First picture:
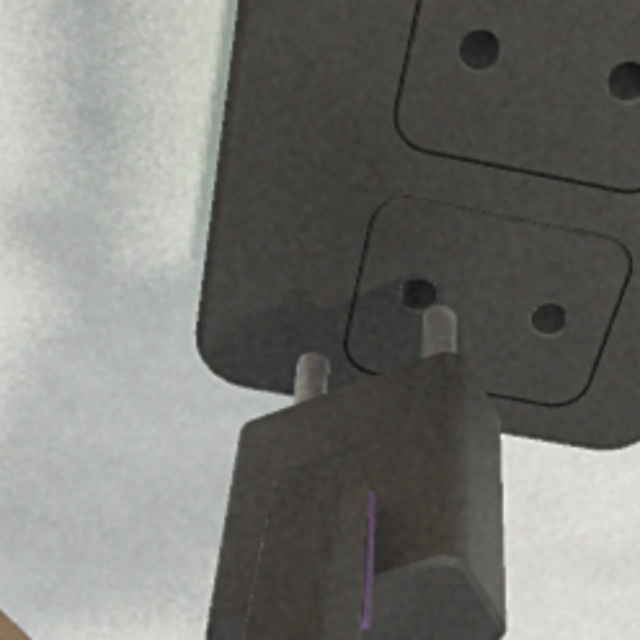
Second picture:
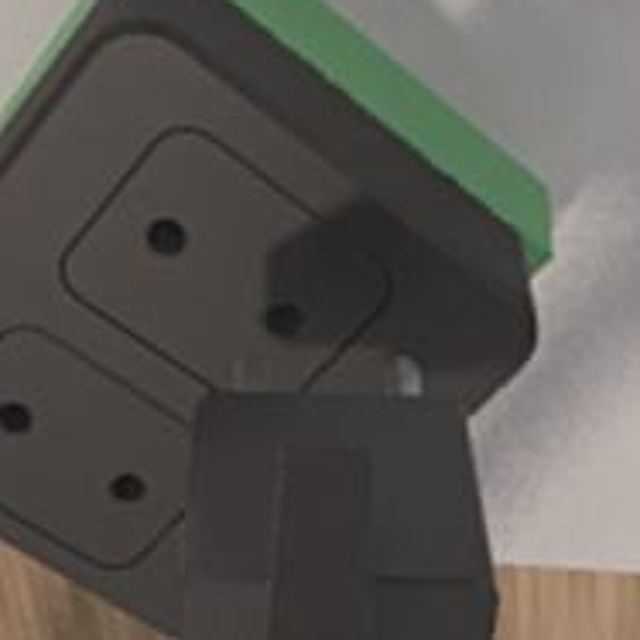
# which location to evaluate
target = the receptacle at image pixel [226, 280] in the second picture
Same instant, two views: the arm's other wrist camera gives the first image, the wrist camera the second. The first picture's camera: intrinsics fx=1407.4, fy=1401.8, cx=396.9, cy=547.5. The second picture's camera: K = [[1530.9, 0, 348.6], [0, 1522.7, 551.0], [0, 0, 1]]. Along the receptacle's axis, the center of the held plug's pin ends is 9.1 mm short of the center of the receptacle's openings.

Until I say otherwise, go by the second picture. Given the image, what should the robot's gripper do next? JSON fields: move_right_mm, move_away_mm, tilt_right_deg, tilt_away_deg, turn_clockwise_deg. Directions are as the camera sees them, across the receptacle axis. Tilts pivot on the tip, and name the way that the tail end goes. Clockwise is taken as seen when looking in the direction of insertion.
{"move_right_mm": -13.5, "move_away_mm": -6.5, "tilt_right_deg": -1, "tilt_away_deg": 2, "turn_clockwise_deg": 37}
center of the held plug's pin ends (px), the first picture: (375, 339)
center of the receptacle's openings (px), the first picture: (484, 308)
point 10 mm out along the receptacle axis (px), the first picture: (485, 348)
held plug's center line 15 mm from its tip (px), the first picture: (370, 410)
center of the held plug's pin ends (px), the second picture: (326, 368)
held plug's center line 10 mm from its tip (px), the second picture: (328, 409)
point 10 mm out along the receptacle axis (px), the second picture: (221, 319)
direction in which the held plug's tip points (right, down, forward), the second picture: [-0.03, -0.60, 0.80]
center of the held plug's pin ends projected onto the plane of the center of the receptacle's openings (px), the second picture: (327, 331)
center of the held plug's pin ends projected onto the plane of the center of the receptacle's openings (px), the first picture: (377, 303)

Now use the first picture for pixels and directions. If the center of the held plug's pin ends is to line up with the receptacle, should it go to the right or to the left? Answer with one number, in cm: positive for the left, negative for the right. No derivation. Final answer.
-1.5

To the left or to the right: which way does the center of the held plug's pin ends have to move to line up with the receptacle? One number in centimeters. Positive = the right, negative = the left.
1.5

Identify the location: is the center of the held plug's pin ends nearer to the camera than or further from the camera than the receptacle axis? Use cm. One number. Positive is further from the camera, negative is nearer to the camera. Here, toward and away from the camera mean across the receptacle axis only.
-0.1
